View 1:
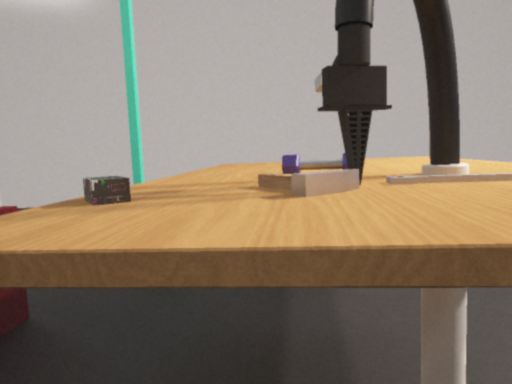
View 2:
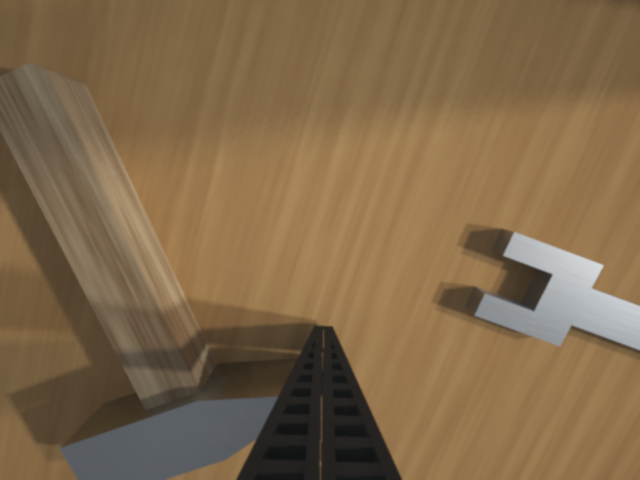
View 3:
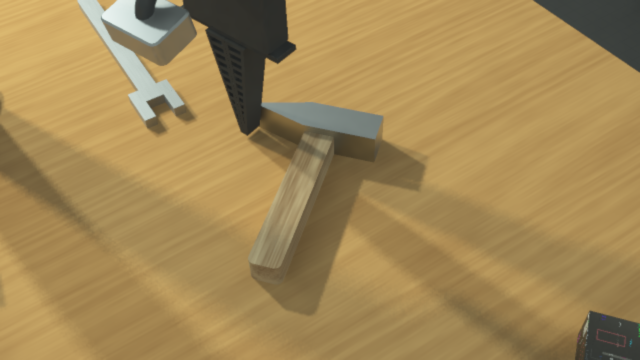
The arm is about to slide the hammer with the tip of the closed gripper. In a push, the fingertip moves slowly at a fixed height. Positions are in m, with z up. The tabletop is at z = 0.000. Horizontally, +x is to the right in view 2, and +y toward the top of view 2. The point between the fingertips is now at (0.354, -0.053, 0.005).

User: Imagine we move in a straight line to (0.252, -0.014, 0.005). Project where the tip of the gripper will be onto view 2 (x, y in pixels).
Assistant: (111, 265)

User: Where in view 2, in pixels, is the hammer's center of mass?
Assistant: (180, 407)

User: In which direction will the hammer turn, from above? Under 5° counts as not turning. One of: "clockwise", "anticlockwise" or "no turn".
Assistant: anticlockwise
